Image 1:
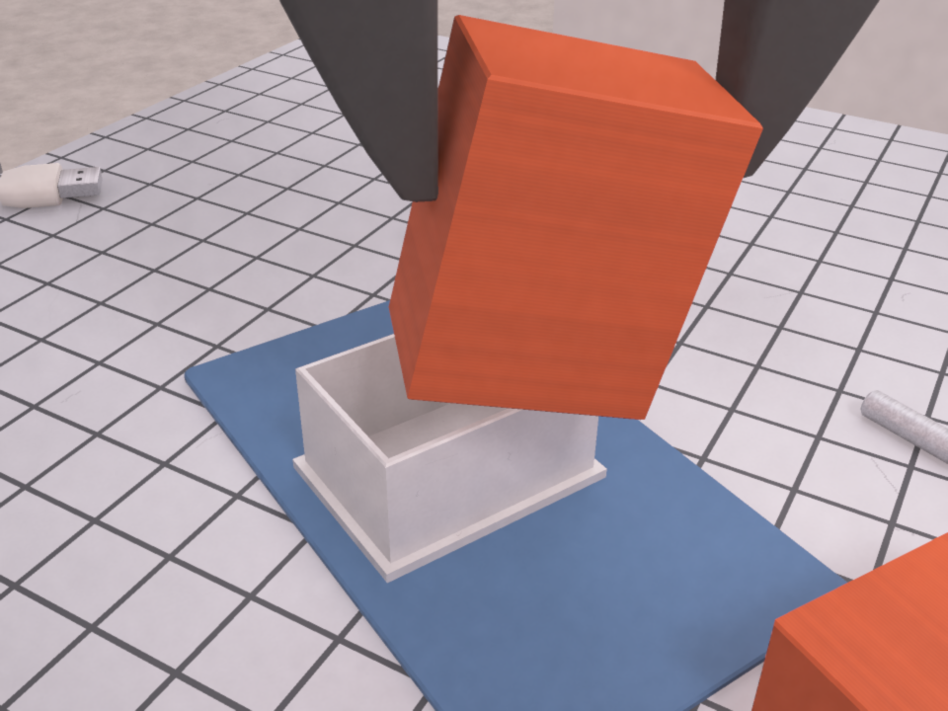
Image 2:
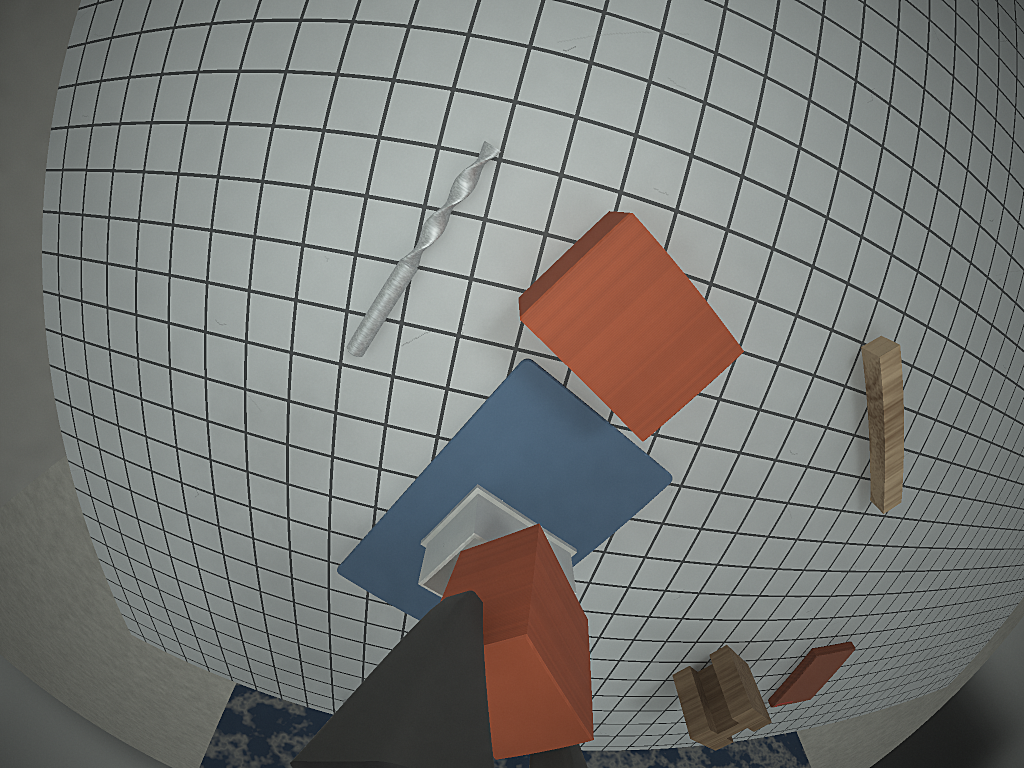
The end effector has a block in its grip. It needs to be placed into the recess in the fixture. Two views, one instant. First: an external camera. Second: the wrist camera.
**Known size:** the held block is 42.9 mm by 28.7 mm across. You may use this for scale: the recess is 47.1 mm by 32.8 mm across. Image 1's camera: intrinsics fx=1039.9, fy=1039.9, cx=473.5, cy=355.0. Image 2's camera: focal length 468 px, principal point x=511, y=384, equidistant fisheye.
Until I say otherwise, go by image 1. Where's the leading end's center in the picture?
x=512, y=364
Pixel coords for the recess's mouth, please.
x=448, y=370
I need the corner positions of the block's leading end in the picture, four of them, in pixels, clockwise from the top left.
x=391, y=311, x=598, y=334, x=640, y=419, x=409, y=399
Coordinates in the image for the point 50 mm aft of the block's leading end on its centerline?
x=592, y=103
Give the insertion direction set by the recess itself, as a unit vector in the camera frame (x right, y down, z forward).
[-0.01, 0.82, 0.57]
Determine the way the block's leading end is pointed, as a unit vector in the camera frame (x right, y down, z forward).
[-0.23, 0.82, 0.52]
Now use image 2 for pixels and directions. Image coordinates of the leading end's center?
x=526, y=586
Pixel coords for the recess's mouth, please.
x=497, y=591
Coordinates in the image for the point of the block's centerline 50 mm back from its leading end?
x=511, y=691
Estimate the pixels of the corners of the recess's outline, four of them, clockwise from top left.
x=422, y=584, x=474, y=537, x=571, y=594, x=516, y=634
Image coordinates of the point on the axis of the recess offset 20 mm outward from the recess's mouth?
x=496, y=631
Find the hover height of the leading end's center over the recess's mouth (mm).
12 mm
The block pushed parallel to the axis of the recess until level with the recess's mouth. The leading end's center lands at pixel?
x=525, y=563
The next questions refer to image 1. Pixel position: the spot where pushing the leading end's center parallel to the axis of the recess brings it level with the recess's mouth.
x=510, y=415
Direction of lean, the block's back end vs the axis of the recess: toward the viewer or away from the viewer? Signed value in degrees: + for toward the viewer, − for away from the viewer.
-3
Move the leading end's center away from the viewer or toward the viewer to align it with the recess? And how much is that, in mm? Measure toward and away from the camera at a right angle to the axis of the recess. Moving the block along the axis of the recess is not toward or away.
Away, 14 mm
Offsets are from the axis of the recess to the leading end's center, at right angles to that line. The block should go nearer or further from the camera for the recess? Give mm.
Further, 14 mm.
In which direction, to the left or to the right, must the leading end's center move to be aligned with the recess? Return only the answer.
Left
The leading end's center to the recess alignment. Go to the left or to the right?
Left
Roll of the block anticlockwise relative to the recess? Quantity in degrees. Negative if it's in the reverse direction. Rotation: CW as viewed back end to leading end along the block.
-24
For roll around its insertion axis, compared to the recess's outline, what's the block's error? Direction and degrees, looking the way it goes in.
Clockwise 24°
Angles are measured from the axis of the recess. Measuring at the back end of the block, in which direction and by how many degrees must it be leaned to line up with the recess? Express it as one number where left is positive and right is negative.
+13°
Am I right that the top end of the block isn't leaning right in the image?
No
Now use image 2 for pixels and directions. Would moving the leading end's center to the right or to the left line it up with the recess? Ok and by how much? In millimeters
Left, 10 mm
